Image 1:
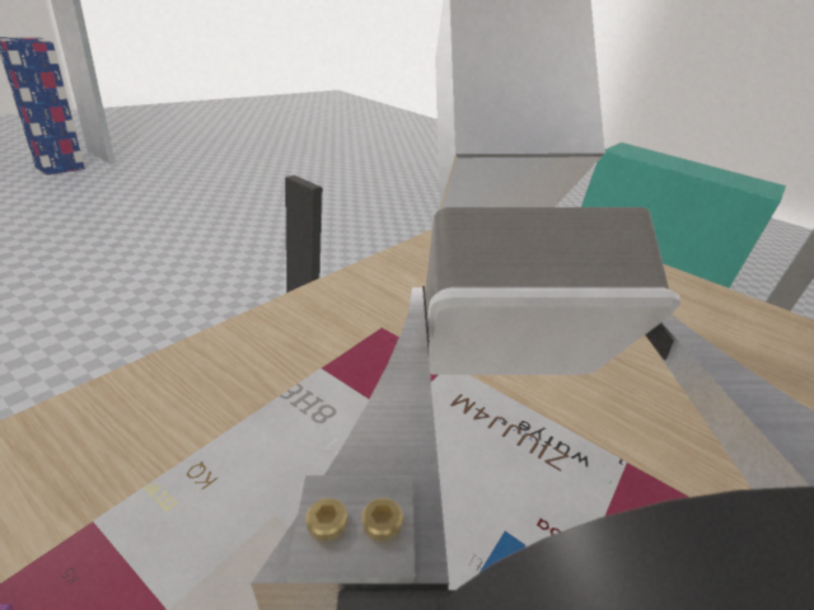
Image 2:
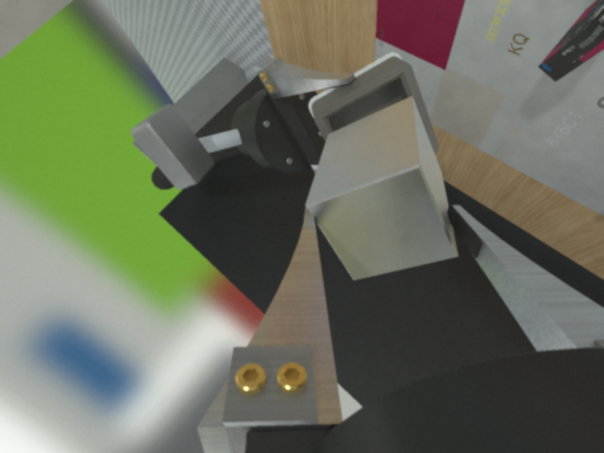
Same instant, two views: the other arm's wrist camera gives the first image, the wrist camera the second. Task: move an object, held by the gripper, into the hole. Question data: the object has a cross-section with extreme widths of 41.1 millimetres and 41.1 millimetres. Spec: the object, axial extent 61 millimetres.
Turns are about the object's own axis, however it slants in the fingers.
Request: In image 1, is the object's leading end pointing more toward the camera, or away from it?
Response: Toward
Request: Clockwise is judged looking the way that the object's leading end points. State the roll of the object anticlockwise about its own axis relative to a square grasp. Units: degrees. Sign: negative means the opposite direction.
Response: 31.0
